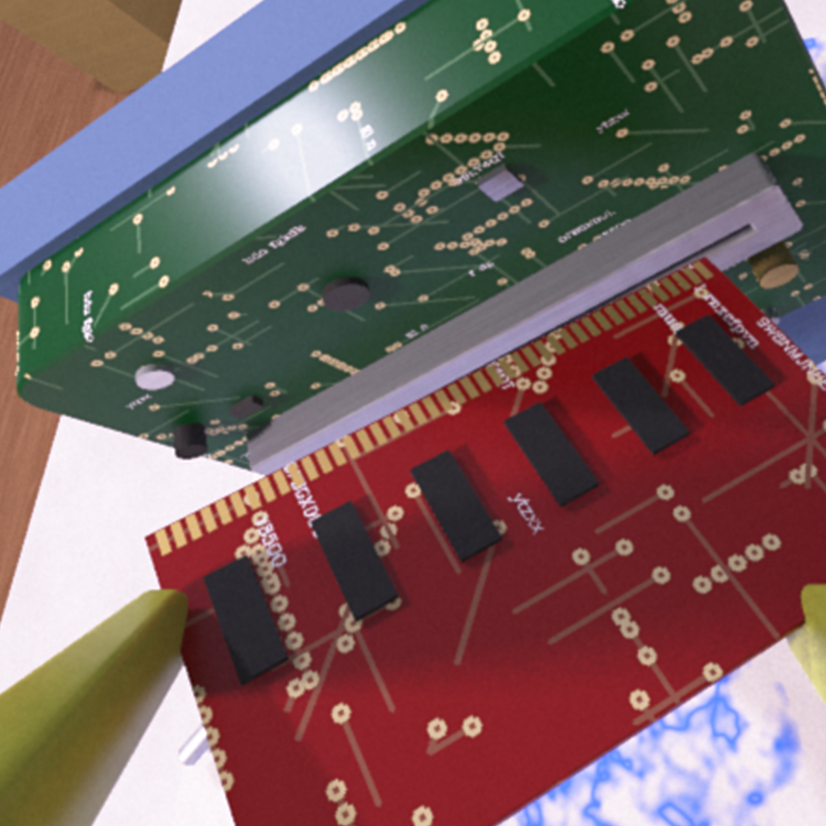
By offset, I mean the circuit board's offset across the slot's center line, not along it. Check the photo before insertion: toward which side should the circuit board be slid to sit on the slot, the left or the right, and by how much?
The right, 10.3 mm
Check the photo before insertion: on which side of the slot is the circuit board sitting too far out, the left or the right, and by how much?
The left, 10.3 mm
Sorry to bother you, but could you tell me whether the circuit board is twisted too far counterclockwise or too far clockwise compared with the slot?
Clockwise
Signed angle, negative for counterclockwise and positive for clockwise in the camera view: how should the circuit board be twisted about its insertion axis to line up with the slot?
-30°
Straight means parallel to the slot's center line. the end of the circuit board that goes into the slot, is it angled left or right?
left
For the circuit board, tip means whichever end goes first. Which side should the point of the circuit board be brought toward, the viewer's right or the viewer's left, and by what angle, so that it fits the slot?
The viewer's right, 15°
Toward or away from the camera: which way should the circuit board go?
Away from the camera
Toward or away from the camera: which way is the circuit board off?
Toward the camera
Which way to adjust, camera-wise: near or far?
Far.
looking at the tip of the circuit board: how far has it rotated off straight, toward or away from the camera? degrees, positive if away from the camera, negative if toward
+8°
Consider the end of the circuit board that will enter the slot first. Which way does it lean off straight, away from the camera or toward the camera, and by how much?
Away from the camera, 8°
